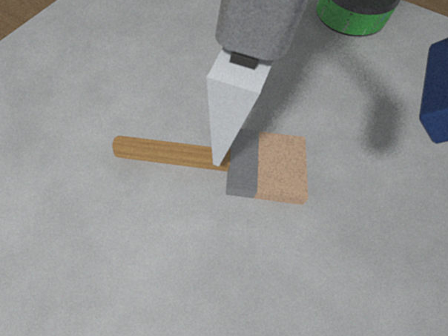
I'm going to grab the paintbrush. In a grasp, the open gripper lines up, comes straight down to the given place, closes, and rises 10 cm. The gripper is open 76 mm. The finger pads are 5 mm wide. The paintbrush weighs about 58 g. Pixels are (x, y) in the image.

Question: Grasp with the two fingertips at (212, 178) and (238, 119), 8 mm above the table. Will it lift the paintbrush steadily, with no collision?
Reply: Yes
